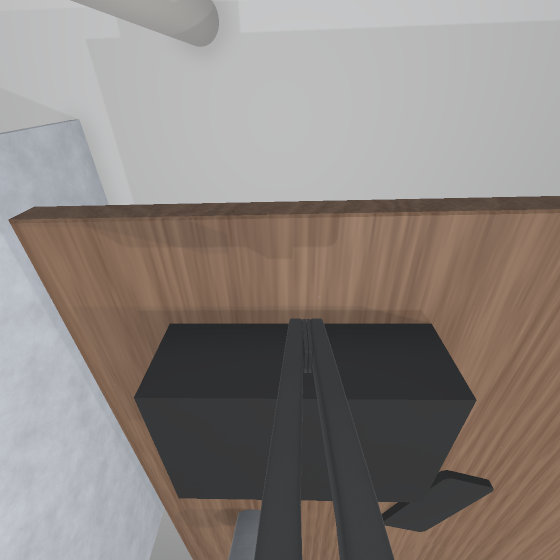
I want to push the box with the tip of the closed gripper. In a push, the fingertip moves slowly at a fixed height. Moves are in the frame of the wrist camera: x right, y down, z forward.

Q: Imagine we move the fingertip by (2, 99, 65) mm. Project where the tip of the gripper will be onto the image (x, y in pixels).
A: (300, 444)

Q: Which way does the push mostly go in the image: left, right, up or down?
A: down

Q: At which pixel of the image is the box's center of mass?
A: (299, 415)

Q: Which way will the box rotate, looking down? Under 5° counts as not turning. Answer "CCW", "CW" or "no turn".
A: no turn

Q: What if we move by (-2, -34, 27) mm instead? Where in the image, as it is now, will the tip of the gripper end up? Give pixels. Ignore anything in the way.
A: (299, 269)

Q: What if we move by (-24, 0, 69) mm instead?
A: (267, 314)
